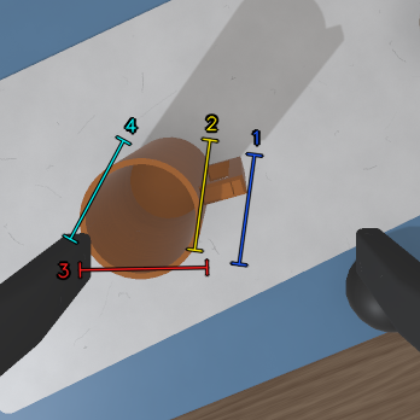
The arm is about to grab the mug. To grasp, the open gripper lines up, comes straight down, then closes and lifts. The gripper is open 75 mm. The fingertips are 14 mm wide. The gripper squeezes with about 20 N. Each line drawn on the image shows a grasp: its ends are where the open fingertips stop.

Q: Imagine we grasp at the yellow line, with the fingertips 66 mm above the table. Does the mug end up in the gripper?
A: Yes
